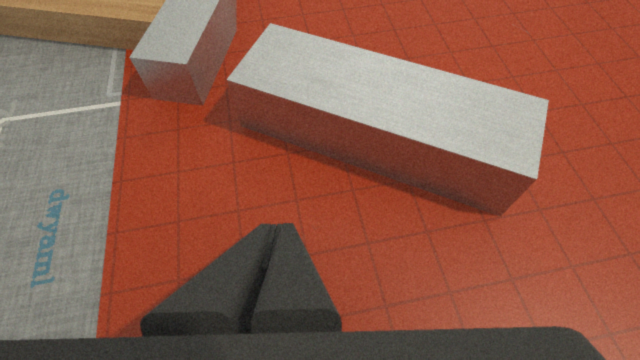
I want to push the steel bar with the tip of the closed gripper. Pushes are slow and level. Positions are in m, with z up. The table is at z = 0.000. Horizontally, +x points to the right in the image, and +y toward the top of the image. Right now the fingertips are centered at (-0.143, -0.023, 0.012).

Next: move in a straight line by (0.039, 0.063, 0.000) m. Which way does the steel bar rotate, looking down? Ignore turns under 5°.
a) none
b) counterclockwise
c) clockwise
c

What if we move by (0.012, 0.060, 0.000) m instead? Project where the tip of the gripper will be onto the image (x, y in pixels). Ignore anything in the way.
(311, 113)
